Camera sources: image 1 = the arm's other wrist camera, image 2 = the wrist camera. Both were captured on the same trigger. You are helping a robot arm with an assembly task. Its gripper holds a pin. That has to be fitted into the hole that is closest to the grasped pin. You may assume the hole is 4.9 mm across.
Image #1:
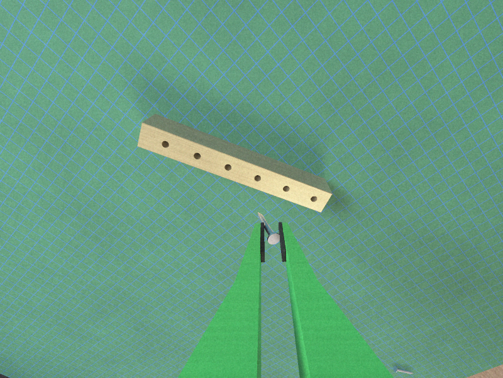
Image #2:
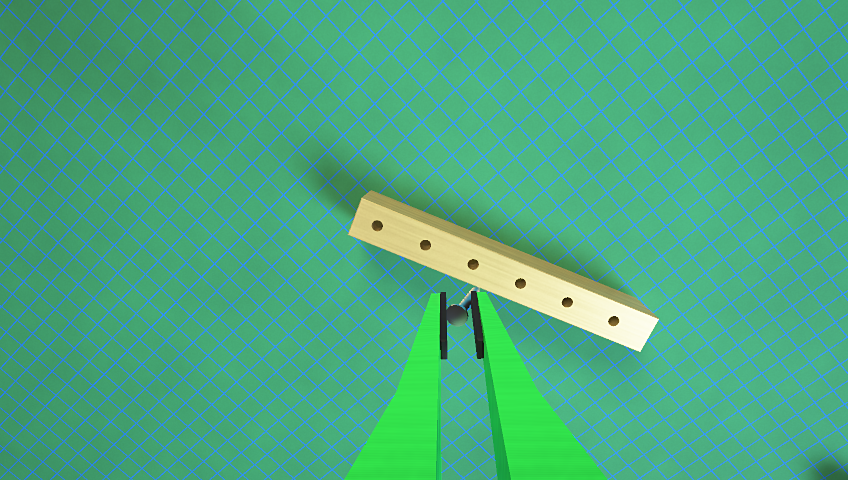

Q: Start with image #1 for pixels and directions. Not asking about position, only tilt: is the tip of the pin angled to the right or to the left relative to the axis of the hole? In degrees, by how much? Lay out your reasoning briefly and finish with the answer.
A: Tip at [258, 212]
20 mm back along its center line: [269, 231]
If it were straight, that would be at [257, 233]
The difference has a component of 11.9 px to the right
At about 1.88 px/mm, that's 11.9 / 1.88 = 6.3 mm
Its rear end leans asin(6.3 / 20) = 18° that way, so its tip points to the left
Answer: Left, 18°

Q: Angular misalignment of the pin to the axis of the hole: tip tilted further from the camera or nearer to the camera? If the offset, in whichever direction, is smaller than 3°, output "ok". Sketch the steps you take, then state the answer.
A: Tip at [258, 212]
20 mm back along its center line: [269, 231]
If it were straight, that would be at [257, 233]
The difference has a component of 0.4 px nearer to the camera
At about 1.52 px/mm, that's 0.4 / 1.52 = 0.3 mm
Its rear end leans asin(0.3 / 20) = 1° that way, so its tip points further from the camera
Answer: ok

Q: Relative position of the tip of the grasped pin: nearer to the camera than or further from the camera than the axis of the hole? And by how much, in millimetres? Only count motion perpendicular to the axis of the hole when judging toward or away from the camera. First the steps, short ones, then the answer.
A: Image #1: tip at [258, 212], hole at [257, 178]
Image #2: tip at [478, 287], hole at [473, 264]
Let g be the gap along the axis, d the offset away from image #1's camera, and s the offset to the right in image #1
s ≈ 0.4 mm
In image #1 it looks 20.3 mm out along the axis: 0.43 g + 0.9 d = 20.3
In image #2 it looks 8.2 mm out along the axis: 0.29 g - 0.93 d - 0.2 s = 8.2
Solving: g = 39.8 mm, d = 3.5 mm
Answer: Further, 3.5 mm

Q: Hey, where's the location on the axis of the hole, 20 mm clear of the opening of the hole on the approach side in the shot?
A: [257, 191]

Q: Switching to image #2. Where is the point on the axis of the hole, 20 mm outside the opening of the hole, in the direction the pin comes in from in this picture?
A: [476, 279]

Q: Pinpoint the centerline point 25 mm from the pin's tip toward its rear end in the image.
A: [457, 313]

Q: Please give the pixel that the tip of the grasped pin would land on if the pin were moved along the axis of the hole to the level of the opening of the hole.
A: [472, 256]

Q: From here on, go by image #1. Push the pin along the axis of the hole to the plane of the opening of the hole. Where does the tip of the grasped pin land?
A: [258, 182]

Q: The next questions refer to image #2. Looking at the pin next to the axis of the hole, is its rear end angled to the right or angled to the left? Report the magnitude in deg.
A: Left, 18°

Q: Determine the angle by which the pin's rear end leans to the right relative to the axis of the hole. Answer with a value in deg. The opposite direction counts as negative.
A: -18
